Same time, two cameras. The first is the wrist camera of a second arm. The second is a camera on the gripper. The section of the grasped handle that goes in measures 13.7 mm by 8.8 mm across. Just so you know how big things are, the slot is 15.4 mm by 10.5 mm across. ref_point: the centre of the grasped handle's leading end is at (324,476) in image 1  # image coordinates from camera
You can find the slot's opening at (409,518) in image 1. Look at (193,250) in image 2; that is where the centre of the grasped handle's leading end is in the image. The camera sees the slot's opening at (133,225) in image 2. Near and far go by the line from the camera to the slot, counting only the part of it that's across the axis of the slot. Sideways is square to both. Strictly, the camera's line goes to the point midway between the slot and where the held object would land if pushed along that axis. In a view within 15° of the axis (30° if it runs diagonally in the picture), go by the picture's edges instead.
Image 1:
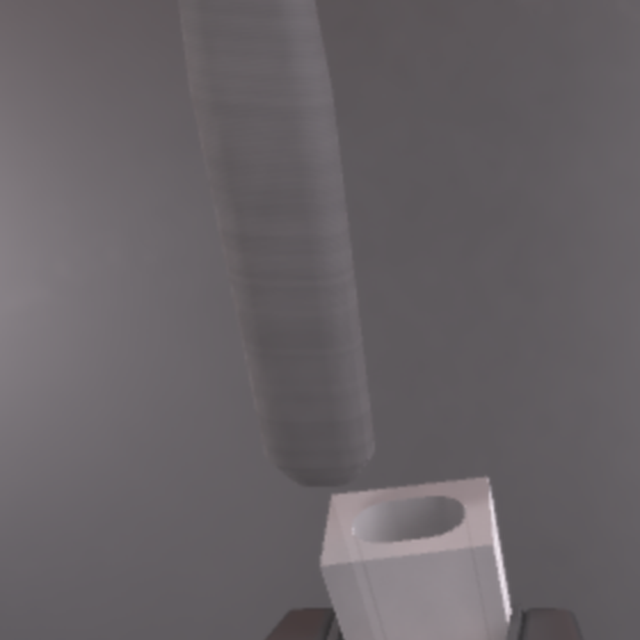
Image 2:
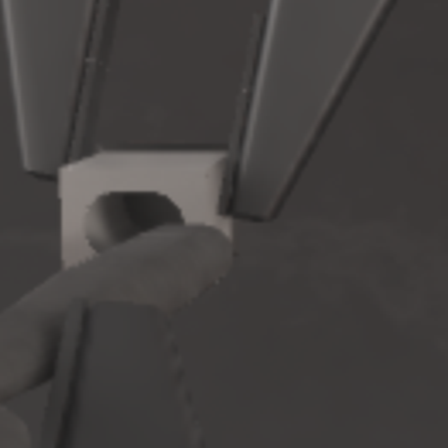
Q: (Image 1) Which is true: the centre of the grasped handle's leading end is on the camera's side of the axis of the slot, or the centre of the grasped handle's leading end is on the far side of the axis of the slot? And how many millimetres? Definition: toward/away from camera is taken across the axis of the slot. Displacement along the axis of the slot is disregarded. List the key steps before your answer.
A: Leading end at (324,476), slot at (409,518)
Gap along the axis ≈ 6.3 mm
Pushed straight in, it lands at (336,516)
Its miss has a component of 18.0 px away from the camera
Scale that way ≈ 3.89 px/mm
Offset = 18.0 / 3.89 = 4.6 mm
Answer: Far side, 4.6 mm
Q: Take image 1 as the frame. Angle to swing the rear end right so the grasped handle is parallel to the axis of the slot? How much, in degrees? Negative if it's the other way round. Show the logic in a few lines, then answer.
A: Leading end at (324,476)
30 mm back along its center line: (287,246)
If it were straight, that would be at (255,246)
The difference has a component of 31.2 px right
At about 9.33 px/mm, that's 31.2 / 9.33 = 3.3 mm
Its rear end leans asin(3.3 / 30) = 6° that way, so its leading end points left
Answer: -6
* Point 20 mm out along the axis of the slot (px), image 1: (377,383)
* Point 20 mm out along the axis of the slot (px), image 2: (109,243)
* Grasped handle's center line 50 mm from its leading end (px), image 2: (88,311)
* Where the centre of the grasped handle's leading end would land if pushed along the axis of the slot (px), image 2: (199,244)
